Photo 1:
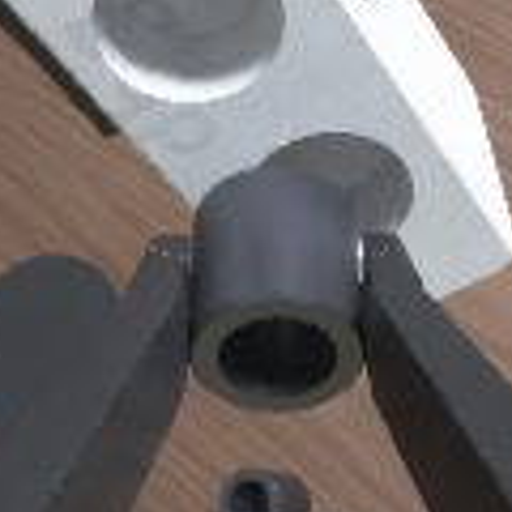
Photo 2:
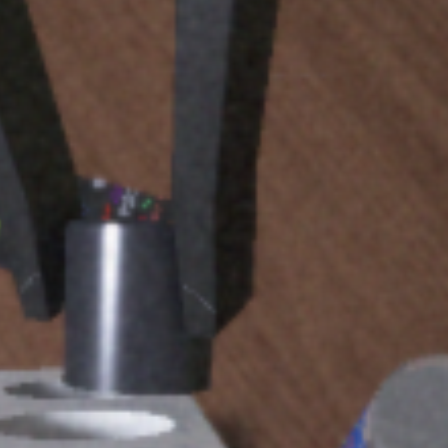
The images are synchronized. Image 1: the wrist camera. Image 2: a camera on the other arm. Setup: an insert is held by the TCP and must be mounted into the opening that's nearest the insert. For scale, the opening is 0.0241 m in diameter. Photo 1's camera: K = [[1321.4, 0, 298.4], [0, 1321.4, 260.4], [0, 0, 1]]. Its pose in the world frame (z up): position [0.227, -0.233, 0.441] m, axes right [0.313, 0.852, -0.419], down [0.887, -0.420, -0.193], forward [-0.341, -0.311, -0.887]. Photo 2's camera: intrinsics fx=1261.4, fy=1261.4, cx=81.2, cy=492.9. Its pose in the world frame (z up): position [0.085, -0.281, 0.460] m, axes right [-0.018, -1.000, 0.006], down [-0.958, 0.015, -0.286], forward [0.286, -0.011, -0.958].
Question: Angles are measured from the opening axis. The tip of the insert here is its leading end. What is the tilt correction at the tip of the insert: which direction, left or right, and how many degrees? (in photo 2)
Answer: Right, 3°
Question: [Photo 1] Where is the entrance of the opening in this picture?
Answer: (329, 199)
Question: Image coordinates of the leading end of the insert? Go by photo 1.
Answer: (274, 228)
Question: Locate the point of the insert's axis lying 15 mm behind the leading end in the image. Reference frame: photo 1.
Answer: (276, 303)
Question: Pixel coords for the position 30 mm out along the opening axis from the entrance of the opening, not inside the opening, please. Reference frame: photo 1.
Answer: (350, 356)
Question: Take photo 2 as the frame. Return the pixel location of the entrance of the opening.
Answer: (79, 388)
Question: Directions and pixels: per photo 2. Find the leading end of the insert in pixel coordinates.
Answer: (136, 384)
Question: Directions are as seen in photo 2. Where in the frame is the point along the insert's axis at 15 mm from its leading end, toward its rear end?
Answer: (140, 287)
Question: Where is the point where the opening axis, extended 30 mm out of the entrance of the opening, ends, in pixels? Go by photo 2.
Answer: (76, 192)
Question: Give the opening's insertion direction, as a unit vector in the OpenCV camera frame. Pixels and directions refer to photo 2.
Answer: [0.01, 0.98, 0.21]
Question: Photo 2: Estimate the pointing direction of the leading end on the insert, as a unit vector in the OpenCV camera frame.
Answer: [-0.03, 0.97, 0.22]
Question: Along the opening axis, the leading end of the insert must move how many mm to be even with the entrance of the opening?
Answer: 0.7 mm
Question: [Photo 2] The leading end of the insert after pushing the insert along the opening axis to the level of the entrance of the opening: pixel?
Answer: (136, 388)
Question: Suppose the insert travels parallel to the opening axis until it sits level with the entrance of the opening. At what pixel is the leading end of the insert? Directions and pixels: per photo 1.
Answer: (274, 225)
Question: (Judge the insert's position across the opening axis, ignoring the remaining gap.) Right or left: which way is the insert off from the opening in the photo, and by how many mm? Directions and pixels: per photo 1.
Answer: Left, 8.1 mm
